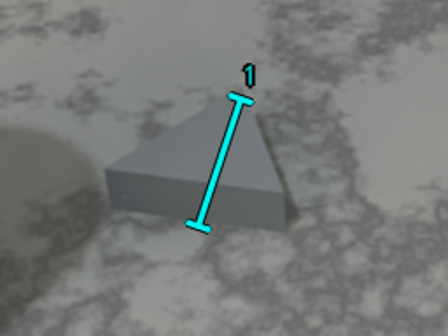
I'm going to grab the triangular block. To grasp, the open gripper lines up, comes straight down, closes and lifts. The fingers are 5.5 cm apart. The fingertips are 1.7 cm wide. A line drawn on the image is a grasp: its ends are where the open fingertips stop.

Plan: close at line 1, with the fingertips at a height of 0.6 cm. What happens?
It's held firmly, and lifts cleanly.
